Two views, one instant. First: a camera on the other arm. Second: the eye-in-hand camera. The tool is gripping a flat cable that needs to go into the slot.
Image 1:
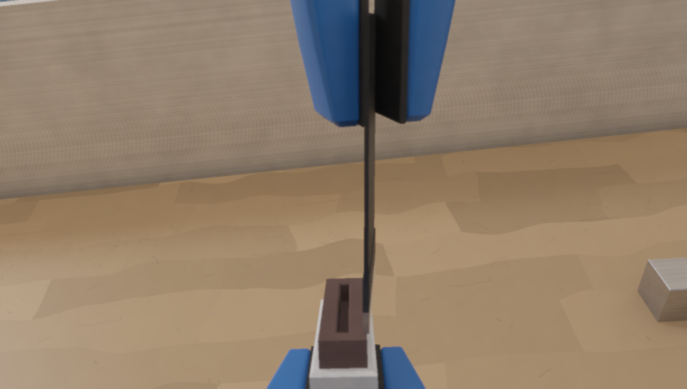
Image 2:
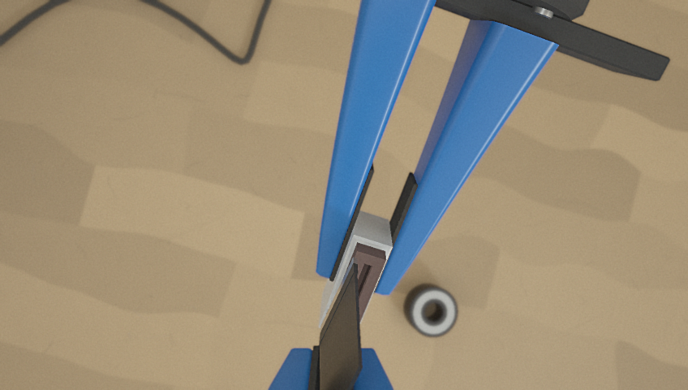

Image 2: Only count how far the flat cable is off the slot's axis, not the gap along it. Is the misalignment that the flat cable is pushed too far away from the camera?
No
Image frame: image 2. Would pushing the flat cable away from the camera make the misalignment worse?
No
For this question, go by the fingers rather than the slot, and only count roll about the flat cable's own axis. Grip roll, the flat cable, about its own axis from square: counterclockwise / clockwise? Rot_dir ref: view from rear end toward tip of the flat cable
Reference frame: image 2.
clockwise
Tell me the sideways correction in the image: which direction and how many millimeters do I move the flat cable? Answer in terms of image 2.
Right, 4 mm
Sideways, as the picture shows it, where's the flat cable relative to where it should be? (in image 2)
Too far left
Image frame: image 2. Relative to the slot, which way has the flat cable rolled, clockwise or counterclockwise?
clockwise
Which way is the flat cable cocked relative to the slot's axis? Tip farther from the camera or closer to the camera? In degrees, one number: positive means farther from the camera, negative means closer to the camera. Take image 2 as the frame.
+8
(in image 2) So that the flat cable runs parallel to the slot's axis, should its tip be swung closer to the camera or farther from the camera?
closer
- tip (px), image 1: (369, 299)
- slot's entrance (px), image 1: (343, 304)
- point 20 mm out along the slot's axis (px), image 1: (340, 201)
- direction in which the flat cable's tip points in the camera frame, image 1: [0.01, 0.94, 0.33]
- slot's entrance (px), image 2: (353, 299)
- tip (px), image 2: (338, 293)
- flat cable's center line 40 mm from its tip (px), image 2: (335, 383)
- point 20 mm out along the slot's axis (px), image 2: (353, 348)
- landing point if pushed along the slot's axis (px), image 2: (338, 289)
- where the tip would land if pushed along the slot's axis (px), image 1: (369, 307)
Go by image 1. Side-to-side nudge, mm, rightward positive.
-5 mm
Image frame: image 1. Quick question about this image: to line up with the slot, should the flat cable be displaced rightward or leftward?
It should be displaced leftward.
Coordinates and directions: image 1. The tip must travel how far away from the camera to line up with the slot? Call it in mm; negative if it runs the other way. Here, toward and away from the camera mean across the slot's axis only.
+2
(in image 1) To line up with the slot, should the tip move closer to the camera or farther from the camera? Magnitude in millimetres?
farther, 2 mm
